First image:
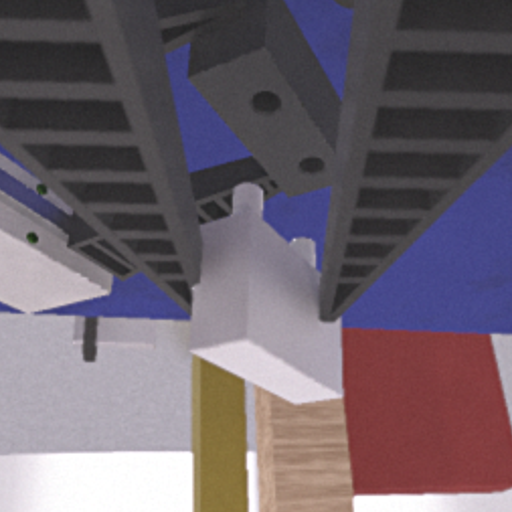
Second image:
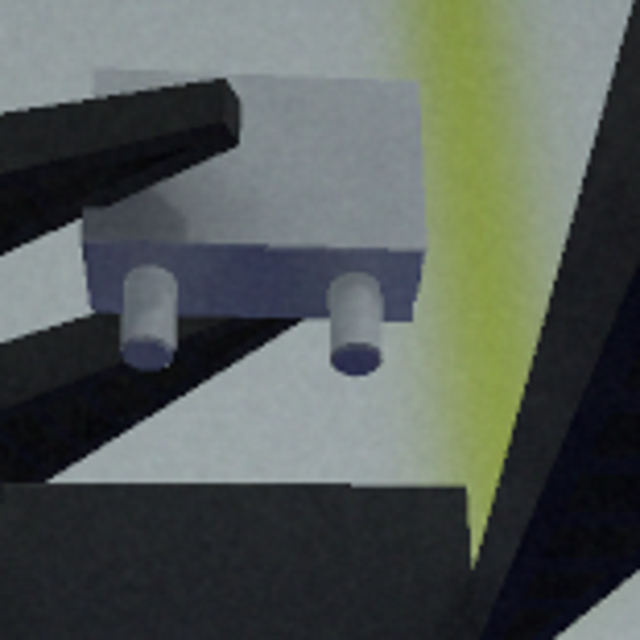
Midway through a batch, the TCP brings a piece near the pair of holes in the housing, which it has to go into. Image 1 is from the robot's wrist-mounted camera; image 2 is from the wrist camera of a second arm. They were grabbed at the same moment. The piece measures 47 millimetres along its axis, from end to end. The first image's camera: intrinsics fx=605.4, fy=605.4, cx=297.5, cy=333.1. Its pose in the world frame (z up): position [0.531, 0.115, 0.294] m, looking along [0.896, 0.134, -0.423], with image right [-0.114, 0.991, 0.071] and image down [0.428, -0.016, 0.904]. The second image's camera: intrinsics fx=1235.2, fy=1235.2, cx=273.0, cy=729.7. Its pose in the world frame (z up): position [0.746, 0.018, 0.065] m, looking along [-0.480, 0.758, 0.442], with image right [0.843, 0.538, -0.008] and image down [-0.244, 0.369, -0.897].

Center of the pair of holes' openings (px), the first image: (290, 137)
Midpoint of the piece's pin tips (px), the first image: (277, 218)
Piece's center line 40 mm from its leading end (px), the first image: (274, 351)
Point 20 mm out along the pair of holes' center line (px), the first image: (289, 193)
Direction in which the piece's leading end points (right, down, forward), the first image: [0.00, -0.93, 0.38]
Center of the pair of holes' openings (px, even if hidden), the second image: (255, 539)
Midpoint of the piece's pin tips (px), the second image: (252, 359)
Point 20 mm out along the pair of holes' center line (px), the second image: (256, 418)
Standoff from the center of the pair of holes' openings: 27.6 mm
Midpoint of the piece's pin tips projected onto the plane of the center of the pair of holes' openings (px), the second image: (250, 526)
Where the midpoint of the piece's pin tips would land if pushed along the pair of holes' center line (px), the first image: (279, 139)
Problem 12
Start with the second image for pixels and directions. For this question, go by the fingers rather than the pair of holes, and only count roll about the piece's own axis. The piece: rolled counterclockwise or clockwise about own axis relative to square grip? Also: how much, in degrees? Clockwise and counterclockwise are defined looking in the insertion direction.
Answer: Counterclockwise, 30 degrees
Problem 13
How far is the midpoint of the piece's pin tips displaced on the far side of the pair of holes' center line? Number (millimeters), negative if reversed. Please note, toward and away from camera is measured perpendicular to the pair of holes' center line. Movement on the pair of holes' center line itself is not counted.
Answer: -3.6
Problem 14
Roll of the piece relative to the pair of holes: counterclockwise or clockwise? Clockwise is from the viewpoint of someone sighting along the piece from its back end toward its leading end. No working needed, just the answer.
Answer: Counterclockwise
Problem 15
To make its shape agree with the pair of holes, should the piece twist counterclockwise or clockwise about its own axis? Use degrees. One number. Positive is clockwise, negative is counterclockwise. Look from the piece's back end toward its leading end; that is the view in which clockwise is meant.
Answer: +2
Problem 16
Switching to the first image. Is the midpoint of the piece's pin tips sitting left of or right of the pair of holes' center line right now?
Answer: Left
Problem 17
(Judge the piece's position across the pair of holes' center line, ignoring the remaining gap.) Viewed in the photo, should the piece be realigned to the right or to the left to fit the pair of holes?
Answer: Right
